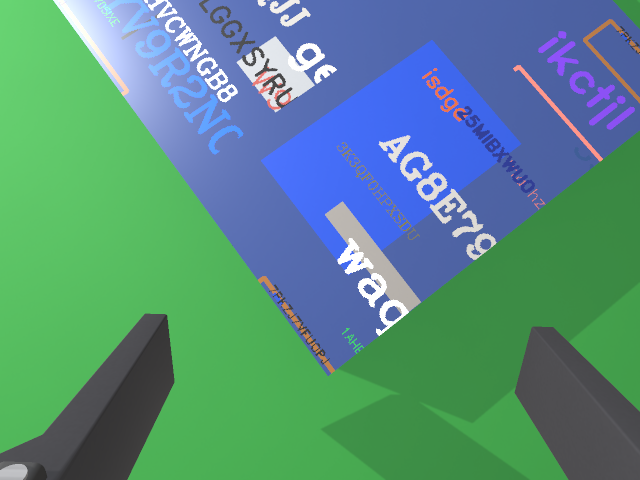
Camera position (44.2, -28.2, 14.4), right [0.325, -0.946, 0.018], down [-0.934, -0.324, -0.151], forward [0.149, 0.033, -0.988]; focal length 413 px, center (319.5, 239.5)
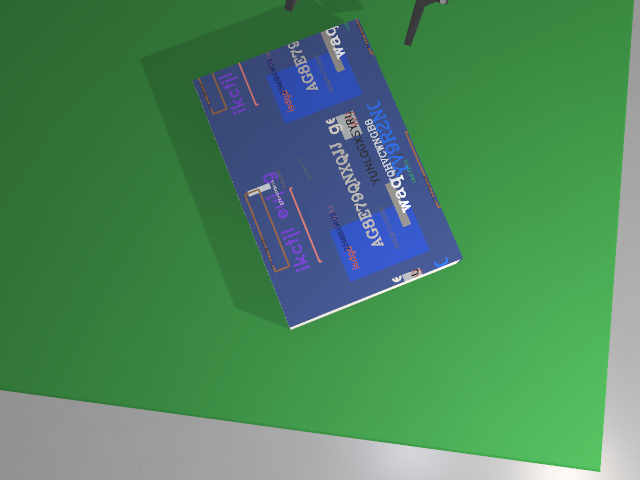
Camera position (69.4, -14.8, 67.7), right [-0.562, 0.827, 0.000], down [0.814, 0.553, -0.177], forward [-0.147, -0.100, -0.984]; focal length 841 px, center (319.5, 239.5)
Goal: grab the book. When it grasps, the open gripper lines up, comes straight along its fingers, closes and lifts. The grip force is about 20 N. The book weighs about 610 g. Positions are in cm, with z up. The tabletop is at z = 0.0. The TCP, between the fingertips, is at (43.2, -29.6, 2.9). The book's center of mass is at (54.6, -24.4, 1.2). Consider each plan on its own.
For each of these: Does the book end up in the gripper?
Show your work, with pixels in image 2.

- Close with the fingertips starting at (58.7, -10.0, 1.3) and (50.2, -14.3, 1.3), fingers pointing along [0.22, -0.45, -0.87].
Open fingertips: (446, 312) and (458, 196)
Their height above the table: 1.3 cm
Way in: clear.
The fingers overlap it by 1.2 cm from their tips.
They meet a corner or a slope.
That's too steep for friction to hold.
Answer: No

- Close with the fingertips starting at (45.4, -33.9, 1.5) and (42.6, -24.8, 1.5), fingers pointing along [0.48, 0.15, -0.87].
Open fingertips: (292, 21) and (401, 52)
Their height above the table: 1.5 cm
Way in: clear.
The fingers overlap it by 1.4 cm from their tips.
They meet a corner or a slope.
That's too steep for friction to hold.
Answer: No
